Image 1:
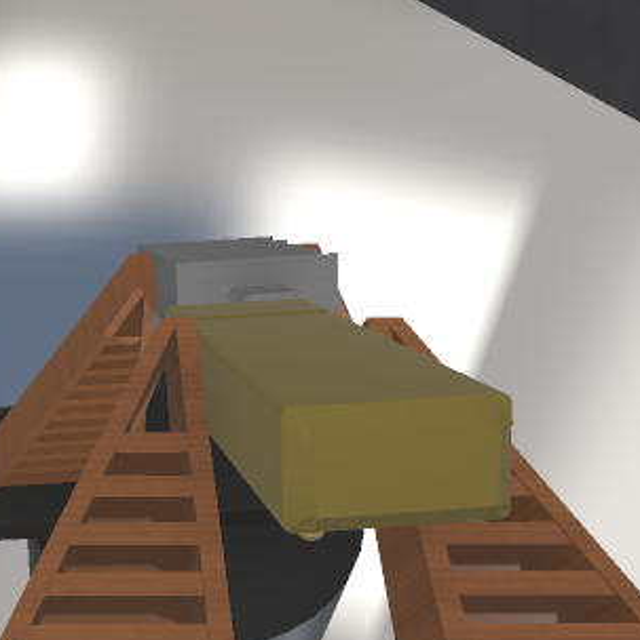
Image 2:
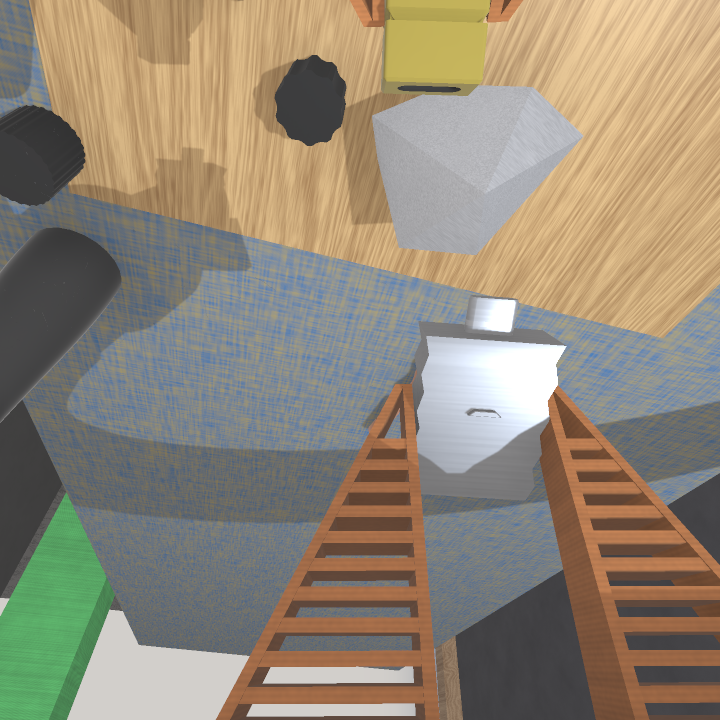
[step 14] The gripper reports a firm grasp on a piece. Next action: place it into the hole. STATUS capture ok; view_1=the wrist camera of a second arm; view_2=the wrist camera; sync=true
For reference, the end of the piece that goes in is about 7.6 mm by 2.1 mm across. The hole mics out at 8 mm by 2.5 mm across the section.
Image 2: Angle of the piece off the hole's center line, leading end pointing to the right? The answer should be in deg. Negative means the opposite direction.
3
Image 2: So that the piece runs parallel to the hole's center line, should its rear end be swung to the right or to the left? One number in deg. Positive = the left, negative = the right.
-3
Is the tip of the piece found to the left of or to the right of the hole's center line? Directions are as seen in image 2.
Right
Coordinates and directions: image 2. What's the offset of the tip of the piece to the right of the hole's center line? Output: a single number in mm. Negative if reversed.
11.8
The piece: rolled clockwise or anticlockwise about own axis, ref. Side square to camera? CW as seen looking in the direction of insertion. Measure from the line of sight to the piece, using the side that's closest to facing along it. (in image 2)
Clockwise
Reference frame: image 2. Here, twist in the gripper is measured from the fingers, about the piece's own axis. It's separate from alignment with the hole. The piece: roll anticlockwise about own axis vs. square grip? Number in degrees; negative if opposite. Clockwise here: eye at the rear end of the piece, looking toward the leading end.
0
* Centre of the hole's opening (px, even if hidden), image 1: (236, 340)
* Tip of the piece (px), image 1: (273, 300)
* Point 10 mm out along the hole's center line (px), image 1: (210, 320)
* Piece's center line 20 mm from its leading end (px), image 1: (224, 279)
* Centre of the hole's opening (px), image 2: (429, 89)
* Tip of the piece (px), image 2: (494, 297)
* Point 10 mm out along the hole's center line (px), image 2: (423, 169)
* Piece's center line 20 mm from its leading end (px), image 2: (473, 417)
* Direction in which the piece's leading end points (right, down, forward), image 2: [0.08, -0.95, -0.32]
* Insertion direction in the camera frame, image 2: [0.03, -0.95, -0.32]
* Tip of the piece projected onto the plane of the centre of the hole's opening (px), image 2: (519, 88)
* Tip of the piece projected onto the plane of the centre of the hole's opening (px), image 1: (364, 349)
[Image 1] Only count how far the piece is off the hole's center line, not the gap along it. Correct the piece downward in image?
No
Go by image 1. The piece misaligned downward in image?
Yes
